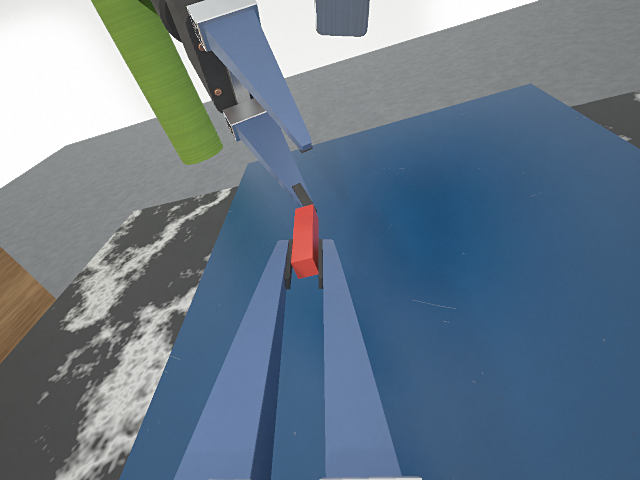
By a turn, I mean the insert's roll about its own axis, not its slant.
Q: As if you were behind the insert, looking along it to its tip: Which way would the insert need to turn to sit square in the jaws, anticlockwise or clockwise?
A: clockwise
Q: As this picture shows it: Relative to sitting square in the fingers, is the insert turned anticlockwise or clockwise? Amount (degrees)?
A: 16 degrees anticlockwise
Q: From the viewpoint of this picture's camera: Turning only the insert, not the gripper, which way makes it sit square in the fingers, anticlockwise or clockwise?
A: clockwise
